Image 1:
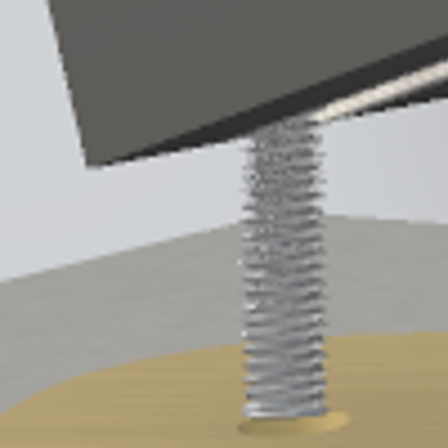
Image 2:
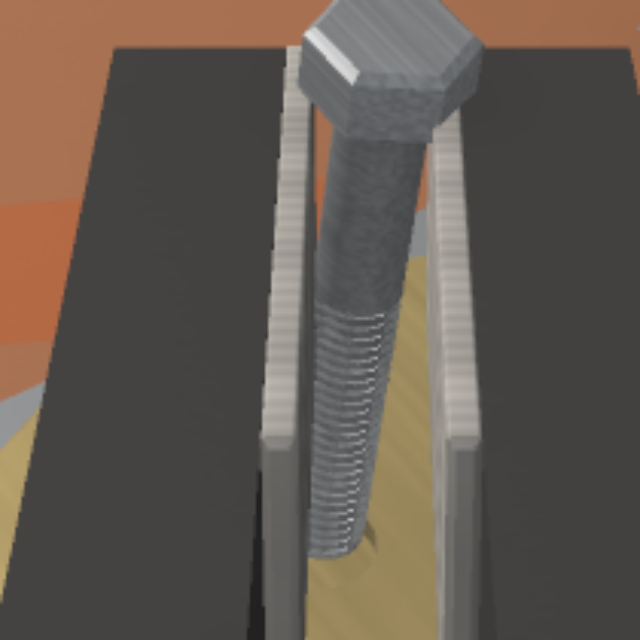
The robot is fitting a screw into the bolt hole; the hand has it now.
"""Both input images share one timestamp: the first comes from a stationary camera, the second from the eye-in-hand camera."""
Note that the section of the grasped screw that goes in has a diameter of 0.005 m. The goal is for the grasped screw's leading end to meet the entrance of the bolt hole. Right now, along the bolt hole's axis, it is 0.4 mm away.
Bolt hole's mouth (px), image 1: [294, 423]
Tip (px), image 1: [285, 414]
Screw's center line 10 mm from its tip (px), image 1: [284, 234]
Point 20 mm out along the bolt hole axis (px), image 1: [271, 68]
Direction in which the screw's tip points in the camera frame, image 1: [0.02, 1.00, -0.09]
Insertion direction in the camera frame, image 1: [0.06, 1.00, 0.03]
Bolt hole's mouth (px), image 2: [321, 544]
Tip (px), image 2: [321, 530]
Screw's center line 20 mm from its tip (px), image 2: [359, 275]
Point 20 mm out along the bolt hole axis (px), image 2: [316, 303]
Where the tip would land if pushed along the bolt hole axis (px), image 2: [321, 534]
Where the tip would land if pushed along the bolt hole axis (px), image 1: [286, 422]

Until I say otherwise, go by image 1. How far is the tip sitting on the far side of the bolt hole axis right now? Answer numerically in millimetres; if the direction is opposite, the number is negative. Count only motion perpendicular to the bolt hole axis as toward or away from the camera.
0.6

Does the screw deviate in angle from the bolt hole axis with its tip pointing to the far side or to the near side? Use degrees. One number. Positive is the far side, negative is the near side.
-6

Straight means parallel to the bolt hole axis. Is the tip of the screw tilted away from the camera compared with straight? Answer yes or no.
no

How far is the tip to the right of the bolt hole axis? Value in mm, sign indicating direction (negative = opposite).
-0.5
